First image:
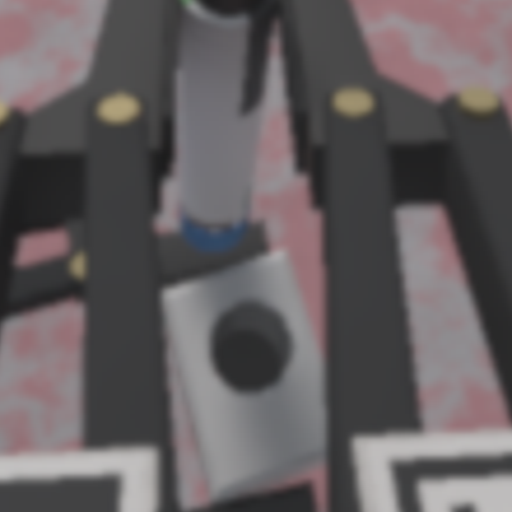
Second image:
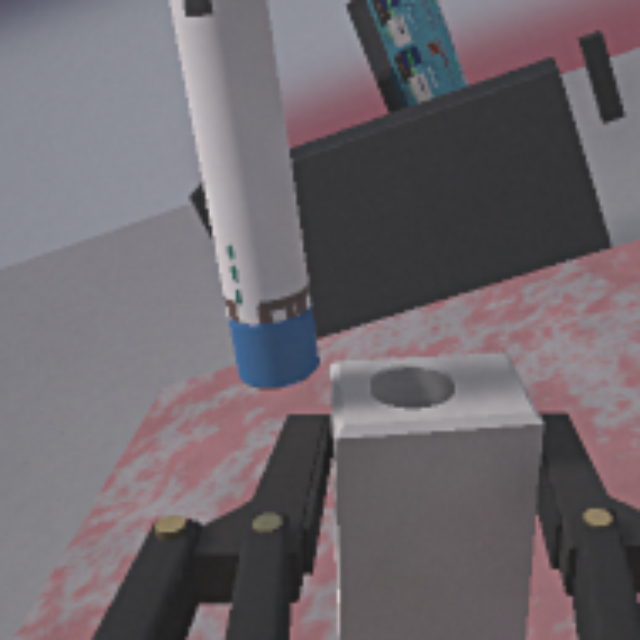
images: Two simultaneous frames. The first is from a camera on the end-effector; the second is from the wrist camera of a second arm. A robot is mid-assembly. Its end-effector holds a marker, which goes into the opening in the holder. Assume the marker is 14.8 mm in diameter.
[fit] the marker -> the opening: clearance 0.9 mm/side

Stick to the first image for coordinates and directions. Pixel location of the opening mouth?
[250, 346]
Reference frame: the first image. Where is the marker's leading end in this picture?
[213, 217]
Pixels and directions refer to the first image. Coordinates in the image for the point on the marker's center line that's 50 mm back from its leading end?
[220, 114]
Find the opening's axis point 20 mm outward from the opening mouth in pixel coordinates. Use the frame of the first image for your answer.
[254, 329]
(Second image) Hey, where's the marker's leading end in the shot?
[280, 372]
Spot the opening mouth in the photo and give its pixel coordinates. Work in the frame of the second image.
[412, 384]
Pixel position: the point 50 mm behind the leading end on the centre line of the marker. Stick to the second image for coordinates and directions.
[236, 101]
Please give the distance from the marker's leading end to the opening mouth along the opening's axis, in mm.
4.4 mm
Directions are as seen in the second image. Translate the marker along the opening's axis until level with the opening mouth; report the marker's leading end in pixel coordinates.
[281, 393]
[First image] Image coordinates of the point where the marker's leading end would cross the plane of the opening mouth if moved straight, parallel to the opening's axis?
[213, 222]
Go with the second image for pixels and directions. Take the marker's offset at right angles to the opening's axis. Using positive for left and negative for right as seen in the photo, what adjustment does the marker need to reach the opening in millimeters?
-24.8 mm
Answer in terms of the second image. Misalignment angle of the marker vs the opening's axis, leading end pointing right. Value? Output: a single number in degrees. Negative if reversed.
6
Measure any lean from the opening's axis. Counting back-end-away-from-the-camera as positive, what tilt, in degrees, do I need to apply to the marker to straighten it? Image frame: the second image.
-2 degrees
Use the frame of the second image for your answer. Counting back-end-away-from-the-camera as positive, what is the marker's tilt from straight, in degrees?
2 degrees
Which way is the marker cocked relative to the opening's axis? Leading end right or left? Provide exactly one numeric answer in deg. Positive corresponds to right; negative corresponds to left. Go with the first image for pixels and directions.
-1
